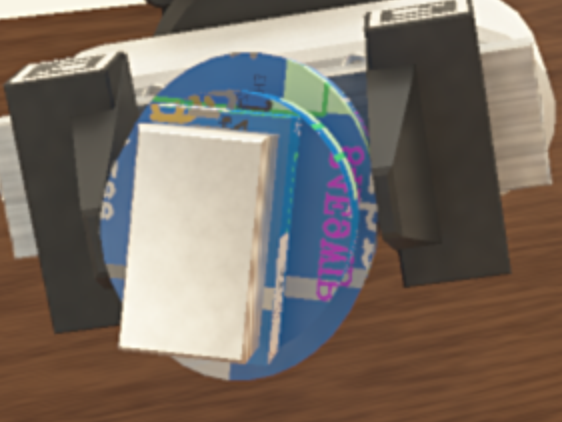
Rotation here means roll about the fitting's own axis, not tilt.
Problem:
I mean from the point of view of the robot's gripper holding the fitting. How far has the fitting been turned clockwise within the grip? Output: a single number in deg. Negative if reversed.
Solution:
-13.9
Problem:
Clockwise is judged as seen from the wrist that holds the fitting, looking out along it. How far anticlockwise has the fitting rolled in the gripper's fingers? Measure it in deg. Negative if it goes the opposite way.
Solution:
13.9
